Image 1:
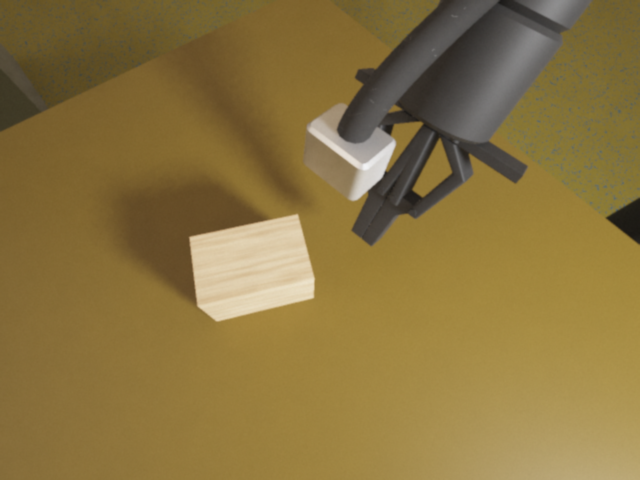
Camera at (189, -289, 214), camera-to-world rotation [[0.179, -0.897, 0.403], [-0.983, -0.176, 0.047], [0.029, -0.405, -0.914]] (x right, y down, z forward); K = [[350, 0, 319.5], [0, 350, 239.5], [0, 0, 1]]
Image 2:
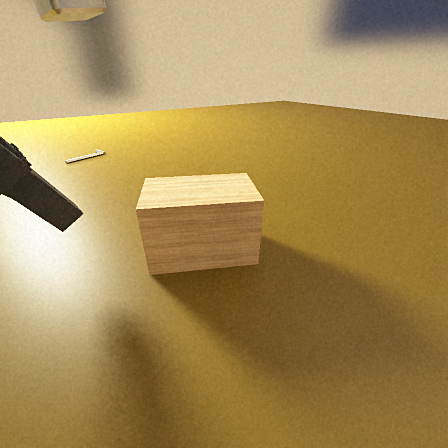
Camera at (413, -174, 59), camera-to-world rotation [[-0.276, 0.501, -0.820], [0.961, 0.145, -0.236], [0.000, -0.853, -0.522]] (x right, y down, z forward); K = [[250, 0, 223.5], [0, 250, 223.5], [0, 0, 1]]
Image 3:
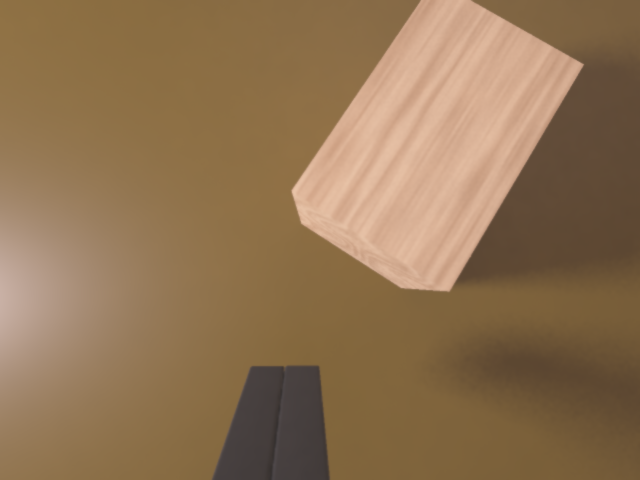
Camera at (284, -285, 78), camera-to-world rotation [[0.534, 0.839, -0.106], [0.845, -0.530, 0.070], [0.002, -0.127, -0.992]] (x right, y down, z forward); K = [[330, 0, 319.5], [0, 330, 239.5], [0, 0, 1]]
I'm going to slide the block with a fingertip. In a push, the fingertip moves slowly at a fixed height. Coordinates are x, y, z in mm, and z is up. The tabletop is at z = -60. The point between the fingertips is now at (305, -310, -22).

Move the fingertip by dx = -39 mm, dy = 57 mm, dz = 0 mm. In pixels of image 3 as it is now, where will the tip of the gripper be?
(375, 177)

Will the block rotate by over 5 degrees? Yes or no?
Yes

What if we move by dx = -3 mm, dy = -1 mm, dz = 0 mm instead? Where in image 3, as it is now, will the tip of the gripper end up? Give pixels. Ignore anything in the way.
(277, 381)

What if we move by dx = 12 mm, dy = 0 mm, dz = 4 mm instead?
(308, 432)

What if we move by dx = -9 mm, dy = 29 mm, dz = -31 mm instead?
(345, 300)

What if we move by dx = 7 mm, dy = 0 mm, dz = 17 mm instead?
(294, 436)

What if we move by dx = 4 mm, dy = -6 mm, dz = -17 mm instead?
(283, 392)

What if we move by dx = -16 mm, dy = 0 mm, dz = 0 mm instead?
(257, 340)

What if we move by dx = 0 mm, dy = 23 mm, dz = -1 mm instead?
(352, 343)
